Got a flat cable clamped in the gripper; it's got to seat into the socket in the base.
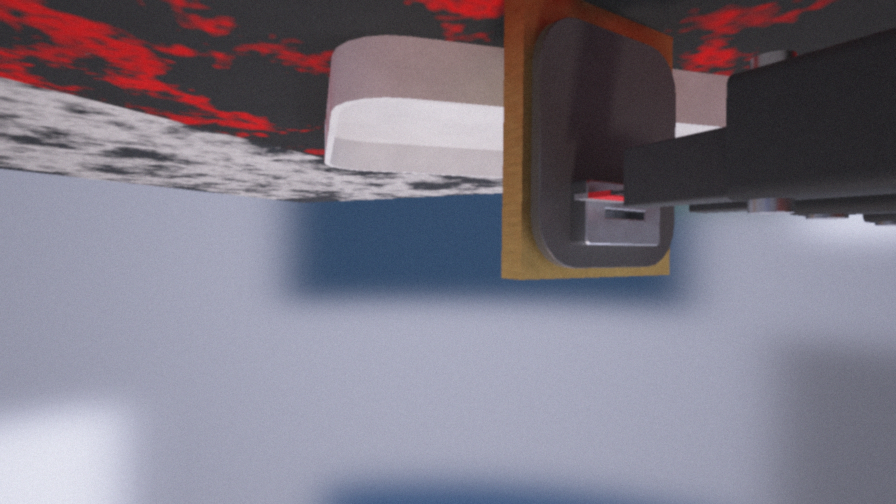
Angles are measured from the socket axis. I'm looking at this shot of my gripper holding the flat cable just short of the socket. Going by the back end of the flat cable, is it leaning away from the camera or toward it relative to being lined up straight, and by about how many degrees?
Toward the camera, 2°
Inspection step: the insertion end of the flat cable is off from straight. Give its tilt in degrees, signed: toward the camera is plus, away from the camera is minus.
-2°
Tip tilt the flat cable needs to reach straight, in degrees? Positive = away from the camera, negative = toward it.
-2°
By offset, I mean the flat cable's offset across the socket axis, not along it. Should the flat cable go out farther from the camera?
Yes
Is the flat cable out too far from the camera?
No
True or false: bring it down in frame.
True
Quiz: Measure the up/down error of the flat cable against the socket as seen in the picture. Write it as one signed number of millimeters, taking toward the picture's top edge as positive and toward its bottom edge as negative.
+4.1 mm
